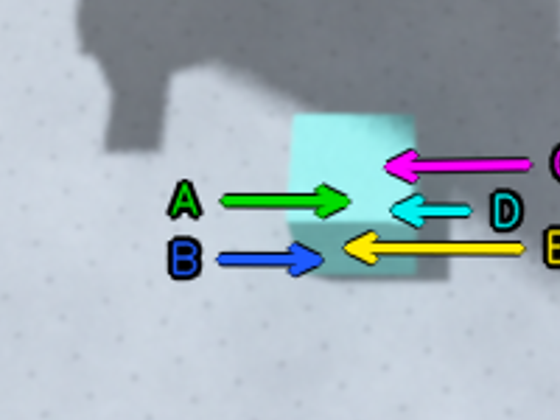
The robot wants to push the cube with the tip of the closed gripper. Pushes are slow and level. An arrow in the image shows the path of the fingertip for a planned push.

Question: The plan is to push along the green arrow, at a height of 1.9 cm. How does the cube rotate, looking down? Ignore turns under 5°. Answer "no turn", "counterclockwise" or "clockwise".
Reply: no turn
